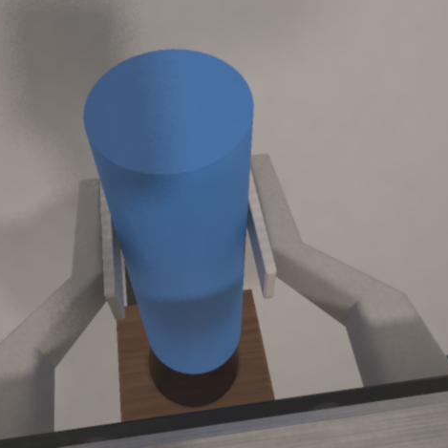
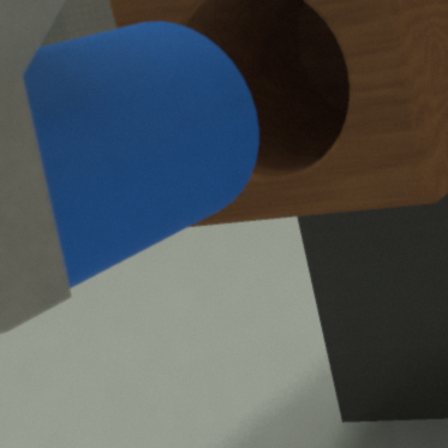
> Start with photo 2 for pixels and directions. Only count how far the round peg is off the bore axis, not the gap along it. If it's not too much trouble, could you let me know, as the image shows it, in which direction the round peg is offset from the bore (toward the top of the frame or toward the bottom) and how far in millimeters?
Toward the bottom of the frame, 0.9 mm

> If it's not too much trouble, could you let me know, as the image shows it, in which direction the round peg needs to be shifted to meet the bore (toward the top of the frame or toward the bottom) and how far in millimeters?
Toward the top of the frame, 0.9 mm

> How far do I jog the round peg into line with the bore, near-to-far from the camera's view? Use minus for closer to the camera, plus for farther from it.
-2.0 mm
